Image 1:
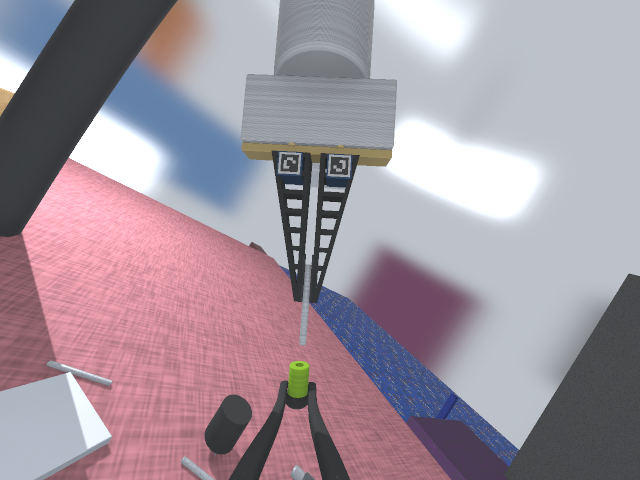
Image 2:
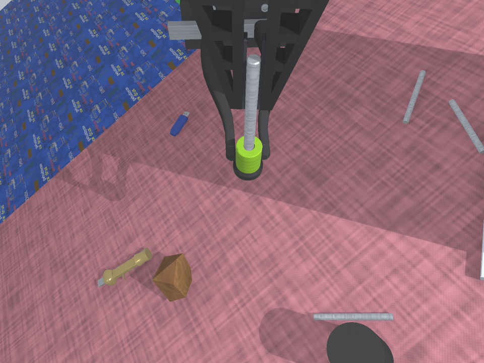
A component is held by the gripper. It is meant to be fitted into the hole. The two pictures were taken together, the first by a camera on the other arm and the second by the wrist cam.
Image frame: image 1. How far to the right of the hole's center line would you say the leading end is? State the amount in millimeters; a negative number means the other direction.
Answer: 1
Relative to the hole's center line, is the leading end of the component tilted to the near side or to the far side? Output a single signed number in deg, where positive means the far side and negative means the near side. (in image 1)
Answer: 0
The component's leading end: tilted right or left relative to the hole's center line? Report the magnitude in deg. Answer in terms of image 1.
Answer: 0°
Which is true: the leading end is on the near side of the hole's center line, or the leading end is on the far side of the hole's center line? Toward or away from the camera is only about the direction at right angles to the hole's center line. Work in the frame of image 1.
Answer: Far side
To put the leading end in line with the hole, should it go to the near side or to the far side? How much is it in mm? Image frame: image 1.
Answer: Near side, 7 mm
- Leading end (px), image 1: (302, 344)
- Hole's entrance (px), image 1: (299, 364)
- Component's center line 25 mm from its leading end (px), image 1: (305, 307)
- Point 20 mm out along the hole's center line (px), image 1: (302, 333)
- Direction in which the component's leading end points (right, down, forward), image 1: [-0.07, 0.99, -0.10]
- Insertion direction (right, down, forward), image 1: [-0.07, 0.99, -0.10]
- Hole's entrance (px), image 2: (249, 145)
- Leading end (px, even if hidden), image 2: (248, 146)
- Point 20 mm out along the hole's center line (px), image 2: (250, 122)
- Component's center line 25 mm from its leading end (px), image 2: (250, 114)
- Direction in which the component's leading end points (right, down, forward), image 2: [-0.01, 0.44, 0.90]
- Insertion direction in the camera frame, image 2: [-0.01, 0.44, 0.90]
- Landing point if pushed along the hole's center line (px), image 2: (248, 158)
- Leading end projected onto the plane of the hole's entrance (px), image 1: (301, 360)
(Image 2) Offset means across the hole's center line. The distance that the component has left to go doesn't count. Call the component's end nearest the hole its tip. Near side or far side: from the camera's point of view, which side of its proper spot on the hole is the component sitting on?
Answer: Near side
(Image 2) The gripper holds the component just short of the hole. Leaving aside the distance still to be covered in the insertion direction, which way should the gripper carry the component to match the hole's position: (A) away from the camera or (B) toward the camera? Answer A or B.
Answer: A
